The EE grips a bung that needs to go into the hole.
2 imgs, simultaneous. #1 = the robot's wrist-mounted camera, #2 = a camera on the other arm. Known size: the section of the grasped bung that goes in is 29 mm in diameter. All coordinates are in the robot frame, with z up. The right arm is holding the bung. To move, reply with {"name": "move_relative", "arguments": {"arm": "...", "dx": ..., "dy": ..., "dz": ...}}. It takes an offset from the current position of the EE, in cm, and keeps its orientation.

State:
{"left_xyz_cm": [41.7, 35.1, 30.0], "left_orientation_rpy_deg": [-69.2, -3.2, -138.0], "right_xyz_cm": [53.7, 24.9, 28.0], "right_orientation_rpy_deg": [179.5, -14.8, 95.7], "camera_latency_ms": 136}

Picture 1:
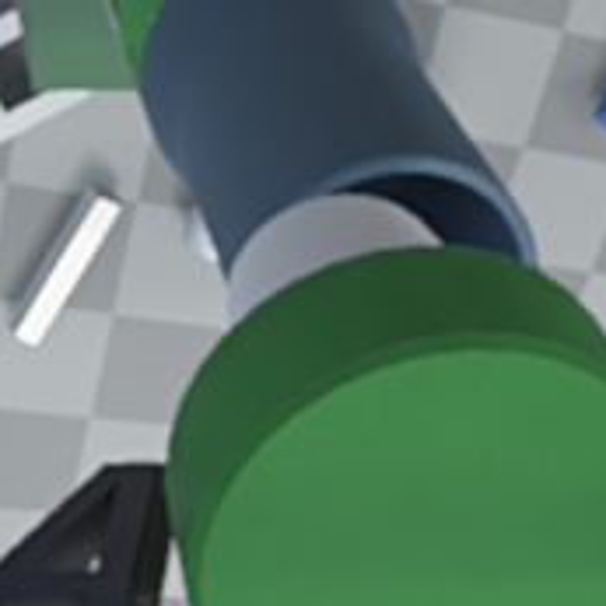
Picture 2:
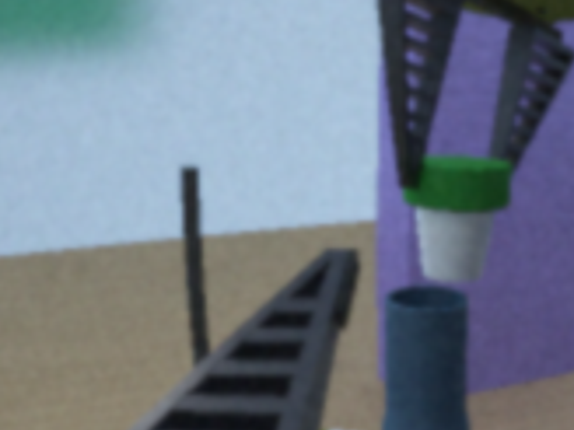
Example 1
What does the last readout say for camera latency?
136 ms

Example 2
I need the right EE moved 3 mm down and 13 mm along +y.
{"name": "move_relative", "arguments": {"arm": "right", "dx": 0.0, "dy": 1.3, "dz": -0.3}}

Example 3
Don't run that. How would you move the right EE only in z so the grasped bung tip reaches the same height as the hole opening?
{"name": "move_relative", "arguments": {"arm": "right", "dx": 0.0, "dy": 0.0, "dz": -0.9}}
